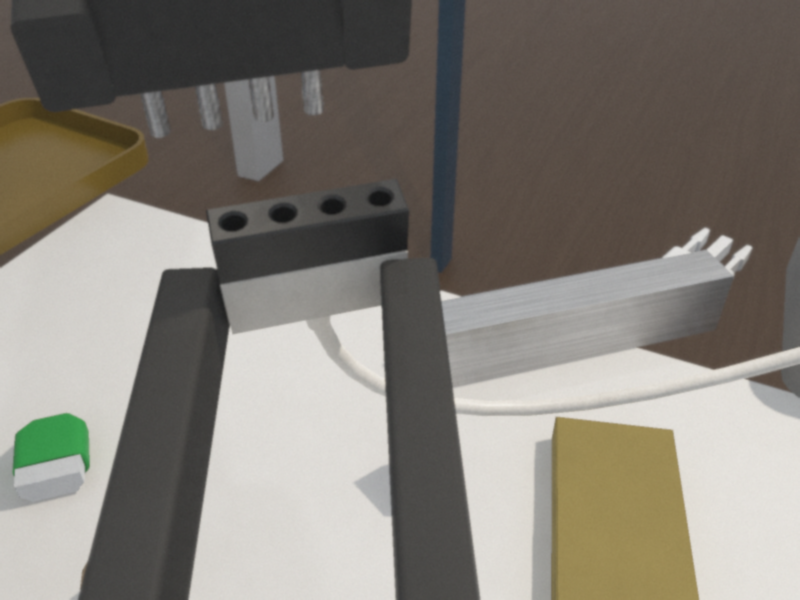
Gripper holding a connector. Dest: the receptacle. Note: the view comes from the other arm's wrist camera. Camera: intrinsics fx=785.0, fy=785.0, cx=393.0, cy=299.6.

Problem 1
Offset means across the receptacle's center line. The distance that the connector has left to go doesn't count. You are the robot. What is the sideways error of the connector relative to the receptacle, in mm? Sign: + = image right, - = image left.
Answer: -9.0 mm
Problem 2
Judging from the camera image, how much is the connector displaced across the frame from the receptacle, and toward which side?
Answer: 9.0 mm toward the left
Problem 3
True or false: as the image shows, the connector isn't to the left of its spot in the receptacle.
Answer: False
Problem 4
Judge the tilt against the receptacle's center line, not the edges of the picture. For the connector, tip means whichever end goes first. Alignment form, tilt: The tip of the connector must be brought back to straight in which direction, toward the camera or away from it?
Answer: The tip must be brought back 7° away from the camera.
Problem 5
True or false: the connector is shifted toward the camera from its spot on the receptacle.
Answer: False
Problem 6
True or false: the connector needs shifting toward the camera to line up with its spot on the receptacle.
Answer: True
